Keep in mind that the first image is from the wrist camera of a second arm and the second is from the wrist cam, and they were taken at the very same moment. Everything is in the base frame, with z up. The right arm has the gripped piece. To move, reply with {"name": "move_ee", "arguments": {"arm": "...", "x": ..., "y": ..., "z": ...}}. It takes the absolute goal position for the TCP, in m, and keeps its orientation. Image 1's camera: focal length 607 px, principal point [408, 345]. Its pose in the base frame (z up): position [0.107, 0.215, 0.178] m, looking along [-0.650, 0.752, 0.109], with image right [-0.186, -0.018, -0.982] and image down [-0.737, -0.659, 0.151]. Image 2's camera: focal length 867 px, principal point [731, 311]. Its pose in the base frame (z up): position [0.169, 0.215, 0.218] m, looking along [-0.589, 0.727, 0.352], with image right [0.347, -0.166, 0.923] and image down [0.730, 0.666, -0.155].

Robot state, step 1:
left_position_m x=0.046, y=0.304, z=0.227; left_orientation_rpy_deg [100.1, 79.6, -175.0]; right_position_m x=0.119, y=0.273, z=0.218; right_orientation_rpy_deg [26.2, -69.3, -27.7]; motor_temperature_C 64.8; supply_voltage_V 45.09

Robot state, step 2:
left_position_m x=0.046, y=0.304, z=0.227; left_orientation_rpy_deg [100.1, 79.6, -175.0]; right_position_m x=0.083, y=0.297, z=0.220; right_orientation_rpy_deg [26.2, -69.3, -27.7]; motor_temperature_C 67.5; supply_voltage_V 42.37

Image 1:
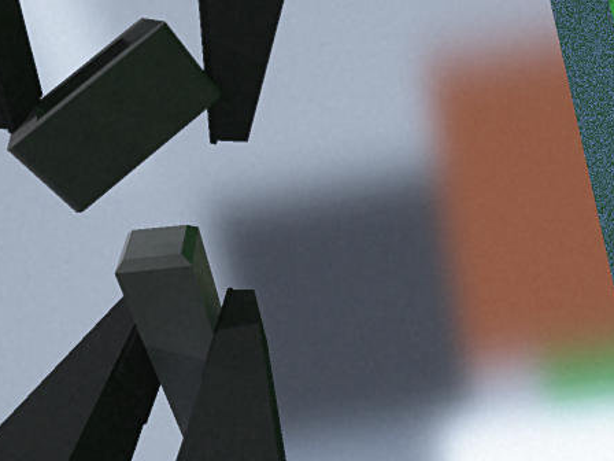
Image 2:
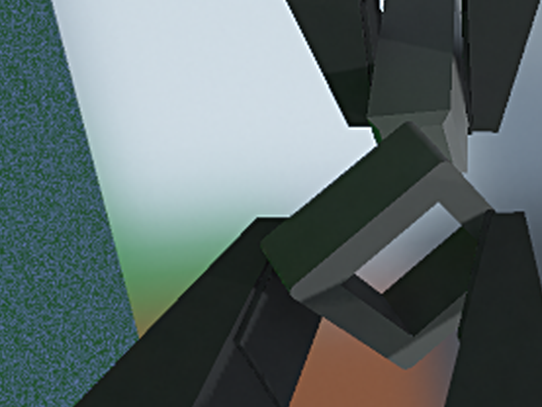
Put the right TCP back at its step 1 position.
{"name": "move_ee", "arguments": {"arm": "right", "x": 0.119, "y": 0.273, "z": 0.218}}
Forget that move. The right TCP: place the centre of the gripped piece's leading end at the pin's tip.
{"name": "move_ee", "arguments": {"arm": "right", "x": 0.068, "y": 0.297, "z": 0.225}}
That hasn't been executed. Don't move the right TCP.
{"name": "move_ee", "arguments": {"arm": "right", "x": 0.083, "y": 0.297, "z": 0.220}}
